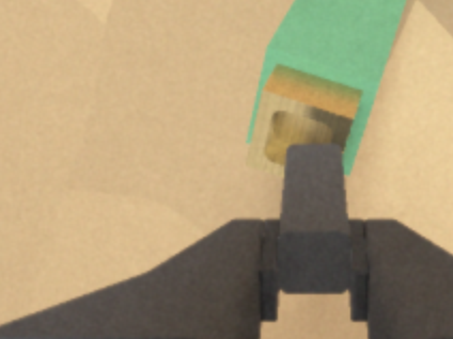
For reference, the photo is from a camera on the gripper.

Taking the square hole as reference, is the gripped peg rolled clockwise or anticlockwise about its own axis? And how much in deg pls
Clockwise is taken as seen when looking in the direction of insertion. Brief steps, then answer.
Across its tip, its midline runs from (286, 170) to (341, 170)
Matched to the square hole, that would run from (287, 163) to (340, 176)
So it's rolled about 15° anticlockwise
Final answer: Anticlockwise, 15°

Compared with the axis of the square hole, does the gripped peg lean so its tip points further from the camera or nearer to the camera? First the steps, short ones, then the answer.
Tip at (314, 170)
30 mm back along its center line: (314, 249)
If it were straight, that would be at (270, 284)
The difference has a component of 42.6 px nearer to the camera
At about 5.35 px/mm, that's 42.6 / 5.35 = 8.0 mm
Its tail end leans asin(8.0 / 30) = 15° that way, so its tip points further from the camera
Final answer: Further

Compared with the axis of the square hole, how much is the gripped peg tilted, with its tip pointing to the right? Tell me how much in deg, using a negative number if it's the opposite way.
-7

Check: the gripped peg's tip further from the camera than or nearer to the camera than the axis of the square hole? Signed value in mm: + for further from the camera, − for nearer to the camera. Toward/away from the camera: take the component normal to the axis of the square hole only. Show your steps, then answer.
Tip at (314, 170), square hole at (297, 143)
Gap along the axis ≈ 3.0 mm
Pushed straight in, it lands at (317, 160)
Its miss has a component of 8.7 px further from the camera
Scale that way ≈ 4.83 px/mm
Offset = 8.7 / 4.83 = 1.8 mm
Final answer: +1.8
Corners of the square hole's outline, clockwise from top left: (273, 107), (335, 127), (320, 177), (261, 158)
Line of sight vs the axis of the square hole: 34°
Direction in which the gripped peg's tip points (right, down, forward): [0.00, -0.43, 0.90]
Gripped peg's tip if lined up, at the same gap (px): (293, 152)
